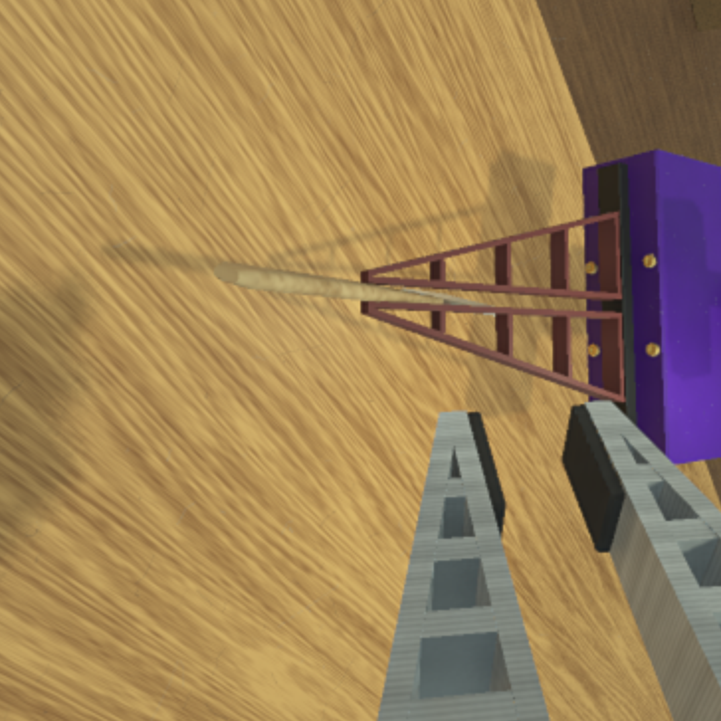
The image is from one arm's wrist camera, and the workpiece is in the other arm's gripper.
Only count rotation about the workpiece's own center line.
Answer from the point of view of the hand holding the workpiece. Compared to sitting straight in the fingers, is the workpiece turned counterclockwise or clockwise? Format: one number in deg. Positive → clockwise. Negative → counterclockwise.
-15

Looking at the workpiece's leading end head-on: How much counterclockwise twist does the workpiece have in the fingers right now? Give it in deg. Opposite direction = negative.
-15

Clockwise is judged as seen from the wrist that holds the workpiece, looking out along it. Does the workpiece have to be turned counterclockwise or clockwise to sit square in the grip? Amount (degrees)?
clockwise, 15°

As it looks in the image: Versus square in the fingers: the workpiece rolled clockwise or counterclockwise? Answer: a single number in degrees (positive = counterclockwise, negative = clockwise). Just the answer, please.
-15
